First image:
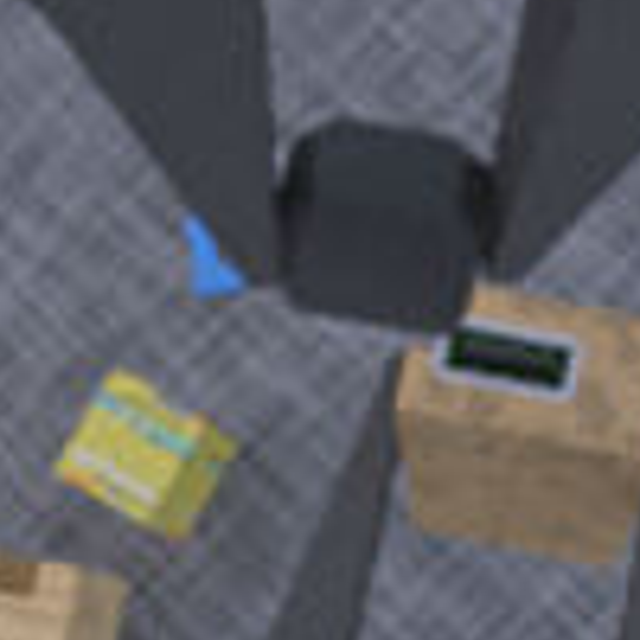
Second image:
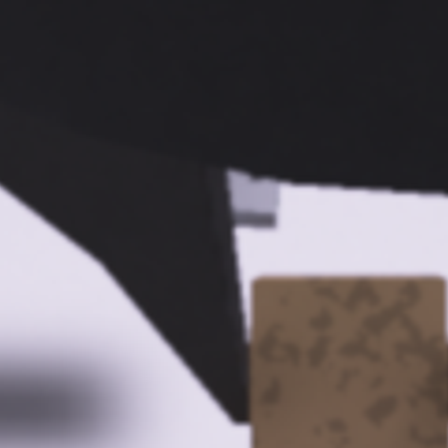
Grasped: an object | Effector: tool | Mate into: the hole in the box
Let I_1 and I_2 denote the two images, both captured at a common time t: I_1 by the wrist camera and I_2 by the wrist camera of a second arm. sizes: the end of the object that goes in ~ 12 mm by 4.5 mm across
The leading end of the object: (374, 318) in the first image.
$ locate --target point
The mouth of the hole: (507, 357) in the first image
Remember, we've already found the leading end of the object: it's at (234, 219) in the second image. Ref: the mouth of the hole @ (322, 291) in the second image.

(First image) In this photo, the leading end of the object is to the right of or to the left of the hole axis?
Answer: left
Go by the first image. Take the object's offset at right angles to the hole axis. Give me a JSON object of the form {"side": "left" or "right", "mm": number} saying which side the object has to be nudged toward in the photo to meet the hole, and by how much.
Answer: {"side": "right", "mm": 12.3}
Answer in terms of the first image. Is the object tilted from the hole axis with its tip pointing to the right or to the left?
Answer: left
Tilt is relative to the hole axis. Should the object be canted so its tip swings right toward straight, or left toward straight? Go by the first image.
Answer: Right
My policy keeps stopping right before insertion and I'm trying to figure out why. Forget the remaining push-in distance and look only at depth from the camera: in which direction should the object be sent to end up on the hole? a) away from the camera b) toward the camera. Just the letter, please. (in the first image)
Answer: b
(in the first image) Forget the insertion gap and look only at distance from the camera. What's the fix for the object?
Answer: Move it toward the camera.
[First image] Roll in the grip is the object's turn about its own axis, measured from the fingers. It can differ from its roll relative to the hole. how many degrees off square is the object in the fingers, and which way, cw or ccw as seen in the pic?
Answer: 12.2° cw
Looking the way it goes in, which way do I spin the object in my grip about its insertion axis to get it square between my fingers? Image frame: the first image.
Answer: Counterclockwise
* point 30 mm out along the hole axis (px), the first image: (514, 247)
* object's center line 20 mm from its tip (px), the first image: (382, 241)
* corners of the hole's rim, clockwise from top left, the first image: (451, 323), (573, 347), (564, 392), (440, 368)
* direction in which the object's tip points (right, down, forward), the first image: [0.00, 0.21, 0.98]
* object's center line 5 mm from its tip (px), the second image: (237, 186)
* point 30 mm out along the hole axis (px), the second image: (321, 93)
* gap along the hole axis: 0.0098 m
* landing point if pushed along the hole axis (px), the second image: (234, 286)
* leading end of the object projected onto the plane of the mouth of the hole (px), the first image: (380, 350)
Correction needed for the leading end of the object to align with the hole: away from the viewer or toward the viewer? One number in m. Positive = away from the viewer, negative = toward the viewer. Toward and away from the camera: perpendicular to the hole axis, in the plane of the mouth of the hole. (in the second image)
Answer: 0.0014
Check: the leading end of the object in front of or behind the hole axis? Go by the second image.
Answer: in front
